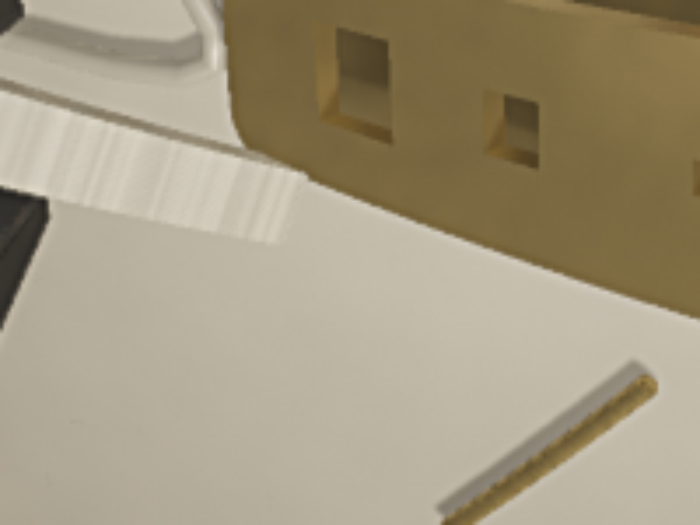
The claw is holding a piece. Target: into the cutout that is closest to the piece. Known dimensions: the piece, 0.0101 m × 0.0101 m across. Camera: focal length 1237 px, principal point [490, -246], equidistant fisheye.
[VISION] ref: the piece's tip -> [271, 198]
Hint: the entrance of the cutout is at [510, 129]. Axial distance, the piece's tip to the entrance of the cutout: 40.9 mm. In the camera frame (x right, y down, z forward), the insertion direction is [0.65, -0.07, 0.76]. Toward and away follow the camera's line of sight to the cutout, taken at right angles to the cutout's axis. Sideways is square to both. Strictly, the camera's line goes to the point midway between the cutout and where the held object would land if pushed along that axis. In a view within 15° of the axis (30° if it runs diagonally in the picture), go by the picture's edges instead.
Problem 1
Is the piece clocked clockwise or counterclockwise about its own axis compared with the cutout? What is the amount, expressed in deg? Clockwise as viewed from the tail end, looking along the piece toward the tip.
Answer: 3° clockwise
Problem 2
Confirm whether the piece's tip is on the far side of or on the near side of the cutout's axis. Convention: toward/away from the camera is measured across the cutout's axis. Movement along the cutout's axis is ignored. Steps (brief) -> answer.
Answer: Tip at [271, 198], cutout at [510, 129]
Gap along the axis ≈ 40.9 mm
Pushed straight in, it lands at [474, 116]
Its miss has a component of 28.7 px to the far side
Scale that way ≈ 4.57 px/mm
Offset = 28.7 / 4.57 = 6.3 mm
=> far side
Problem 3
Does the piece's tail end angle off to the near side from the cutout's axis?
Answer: yes
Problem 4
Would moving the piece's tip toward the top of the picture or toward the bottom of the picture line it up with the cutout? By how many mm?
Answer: 4.0 mm down
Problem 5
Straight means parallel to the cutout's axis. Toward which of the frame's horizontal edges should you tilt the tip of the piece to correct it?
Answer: Toward the top edge
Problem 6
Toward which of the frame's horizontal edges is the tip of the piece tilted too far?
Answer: Toward the bottom edge
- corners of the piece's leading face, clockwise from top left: [259, 152], [309, 175], [284, 245], [235, 219]
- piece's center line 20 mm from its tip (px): [160, 172]
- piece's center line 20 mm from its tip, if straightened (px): [149, 243]
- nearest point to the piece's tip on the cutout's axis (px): [308, 216]
